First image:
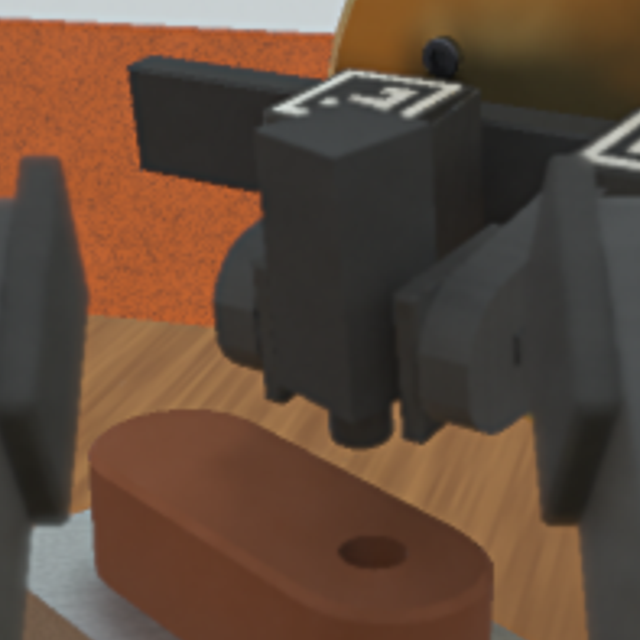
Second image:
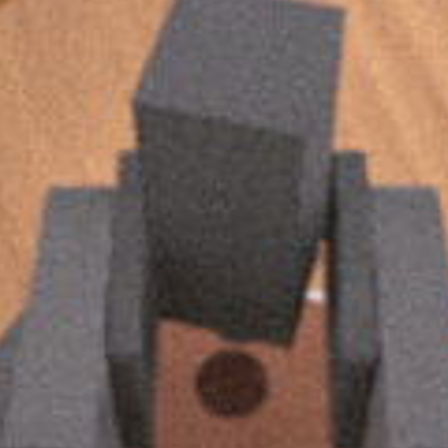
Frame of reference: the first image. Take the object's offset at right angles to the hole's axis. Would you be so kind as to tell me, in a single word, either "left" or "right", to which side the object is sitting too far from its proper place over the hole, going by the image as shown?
left

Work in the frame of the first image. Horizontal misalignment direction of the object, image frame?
left

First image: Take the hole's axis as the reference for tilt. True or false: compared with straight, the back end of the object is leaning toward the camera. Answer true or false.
true

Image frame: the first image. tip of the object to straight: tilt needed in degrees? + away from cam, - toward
-6°

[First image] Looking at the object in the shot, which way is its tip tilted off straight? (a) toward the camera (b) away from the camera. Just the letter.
b

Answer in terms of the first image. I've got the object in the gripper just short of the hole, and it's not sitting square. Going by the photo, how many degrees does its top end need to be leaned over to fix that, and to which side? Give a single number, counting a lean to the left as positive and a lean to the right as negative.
-4°

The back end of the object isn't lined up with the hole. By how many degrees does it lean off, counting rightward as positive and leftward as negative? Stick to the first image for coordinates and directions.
-4°
